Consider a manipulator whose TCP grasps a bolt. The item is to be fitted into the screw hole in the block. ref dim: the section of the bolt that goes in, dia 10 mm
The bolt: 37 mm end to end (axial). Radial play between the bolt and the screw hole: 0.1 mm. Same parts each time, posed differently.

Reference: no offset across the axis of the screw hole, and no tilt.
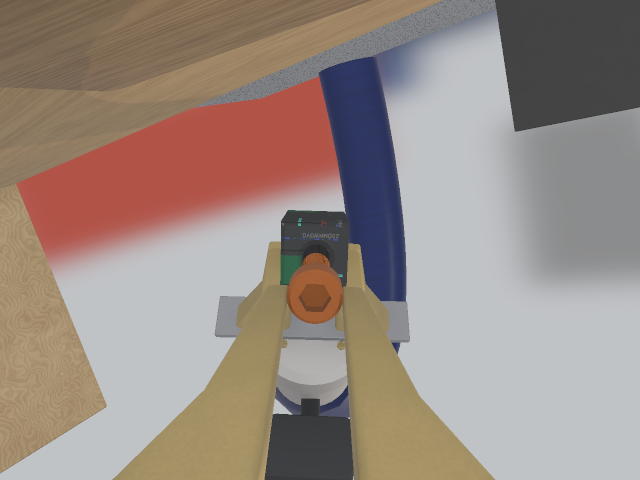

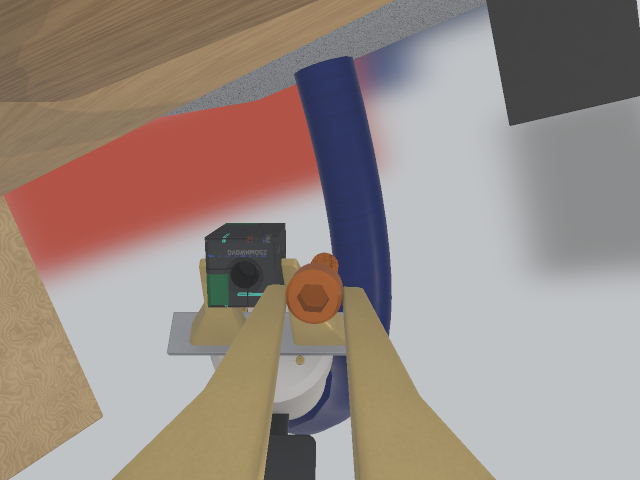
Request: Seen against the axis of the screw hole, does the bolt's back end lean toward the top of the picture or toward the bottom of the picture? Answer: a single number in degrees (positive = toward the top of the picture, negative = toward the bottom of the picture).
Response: 0
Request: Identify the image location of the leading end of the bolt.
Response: (324, 265)
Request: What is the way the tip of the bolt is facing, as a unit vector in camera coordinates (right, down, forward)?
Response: [0.10, -0.18, 0.98]

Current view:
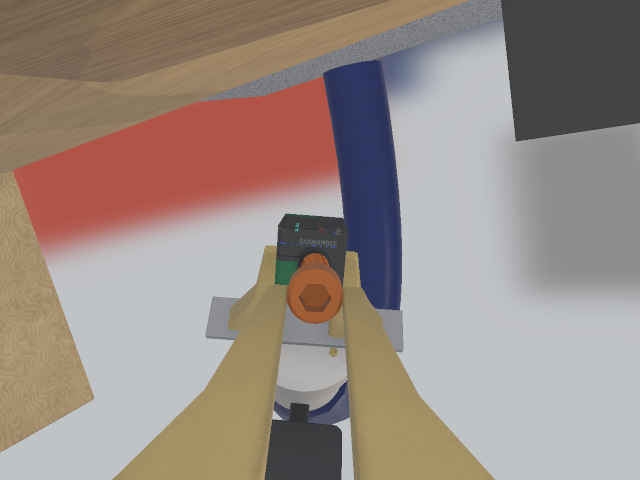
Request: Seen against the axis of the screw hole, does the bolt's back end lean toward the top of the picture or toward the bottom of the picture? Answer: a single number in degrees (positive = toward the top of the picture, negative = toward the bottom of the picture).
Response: 0
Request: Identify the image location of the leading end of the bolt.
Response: (315, 266)
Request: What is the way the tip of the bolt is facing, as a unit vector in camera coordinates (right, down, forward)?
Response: [-0.01, -0.17, 0.99]

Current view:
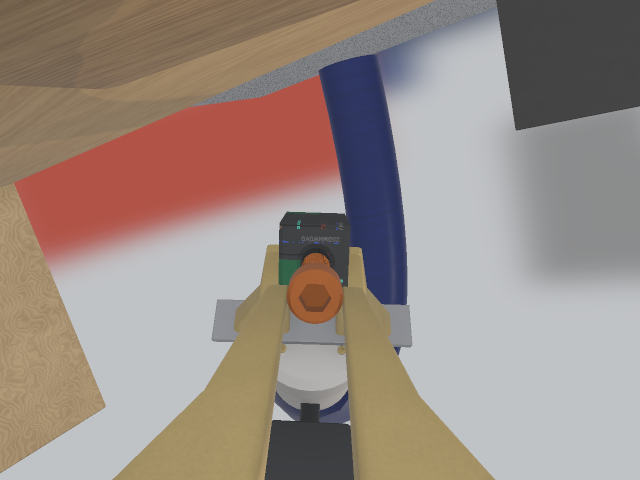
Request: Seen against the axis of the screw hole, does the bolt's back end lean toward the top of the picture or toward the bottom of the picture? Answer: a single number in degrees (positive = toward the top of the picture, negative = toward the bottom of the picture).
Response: 0
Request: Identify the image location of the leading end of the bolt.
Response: (315, 265)
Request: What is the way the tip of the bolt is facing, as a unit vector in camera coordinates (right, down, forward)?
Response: [0.00, -0.18, 0.98]

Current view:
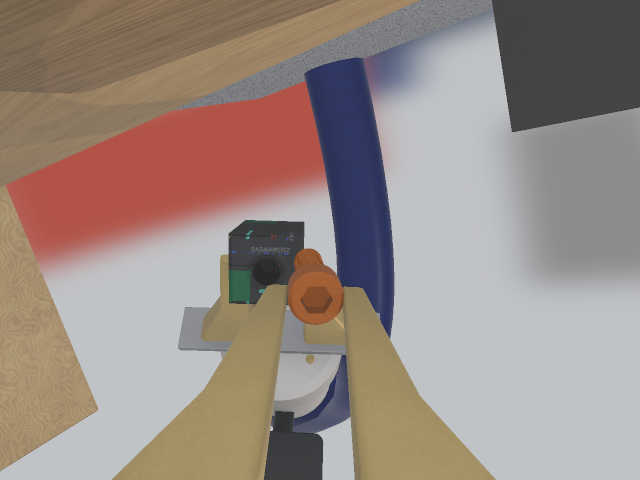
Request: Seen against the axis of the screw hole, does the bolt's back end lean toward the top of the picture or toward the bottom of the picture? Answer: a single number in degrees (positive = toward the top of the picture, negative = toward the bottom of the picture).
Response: -4
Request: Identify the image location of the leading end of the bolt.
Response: (307, 261)
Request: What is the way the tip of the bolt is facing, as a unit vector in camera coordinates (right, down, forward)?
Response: [-0.09, -0.24, 0.97]

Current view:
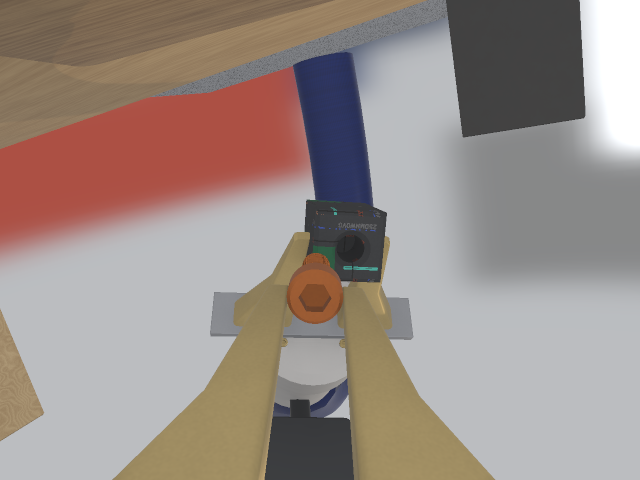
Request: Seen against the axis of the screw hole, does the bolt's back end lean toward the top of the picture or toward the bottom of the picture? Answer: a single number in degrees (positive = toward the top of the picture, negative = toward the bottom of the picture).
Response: 0
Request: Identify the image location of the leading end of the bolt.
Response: (315, 266)
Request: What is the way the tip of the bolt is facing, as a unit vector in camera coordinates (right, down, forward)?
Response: [0.00, -0.18, 0.98]
